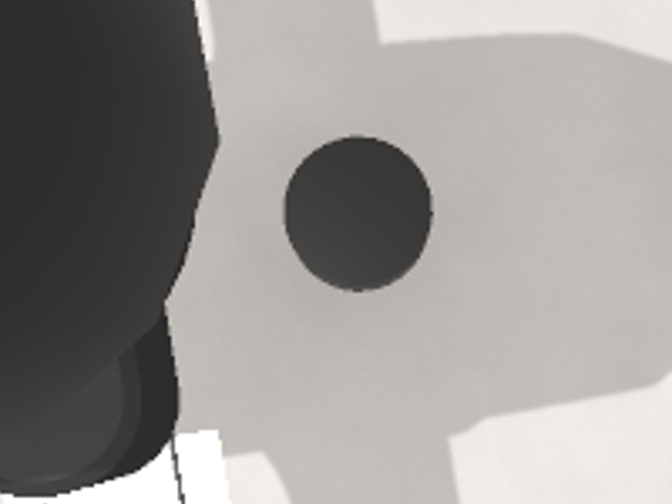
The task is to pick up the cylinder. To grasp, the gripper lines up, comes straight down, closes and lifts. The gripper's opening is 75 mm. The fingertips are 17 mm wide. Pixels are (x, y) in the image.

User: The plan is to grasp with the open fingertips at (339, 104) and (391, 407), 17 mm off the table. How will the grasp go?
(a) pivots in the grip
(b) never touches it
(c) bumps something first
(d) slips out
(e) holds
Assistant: e
